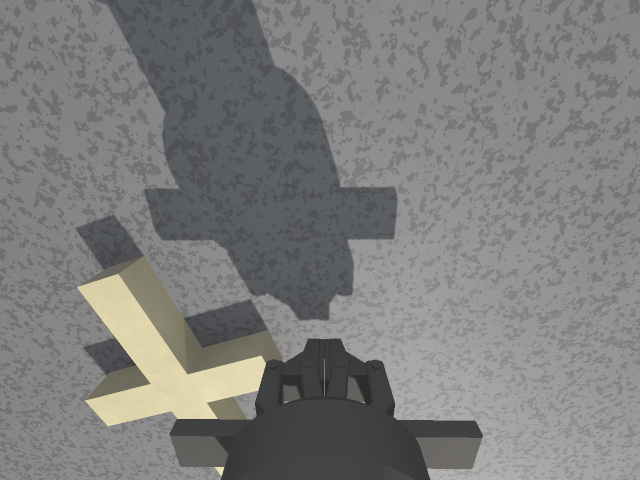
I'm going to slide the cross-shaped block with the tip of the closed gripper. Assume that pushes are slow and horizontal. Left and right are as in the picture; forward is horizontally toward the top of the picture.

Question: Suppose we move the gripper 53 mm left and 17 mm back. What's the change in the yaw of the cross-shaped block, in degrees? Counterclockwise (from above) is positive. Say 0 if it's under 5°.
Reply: 0

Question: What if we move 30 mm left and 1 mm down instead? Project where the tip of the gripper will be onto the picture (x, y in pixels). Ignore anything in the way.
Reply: (266, 349)

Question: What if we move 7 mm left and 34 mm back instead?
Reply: (311, 396)

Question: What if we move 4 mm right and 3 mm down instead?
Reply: (332, 346)

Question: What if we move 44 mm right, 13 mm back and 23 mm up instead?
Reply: (419, 411)

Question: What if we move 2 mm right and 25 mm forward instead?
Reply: (328, 311)

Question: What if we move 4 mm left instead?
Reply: (316, 350)
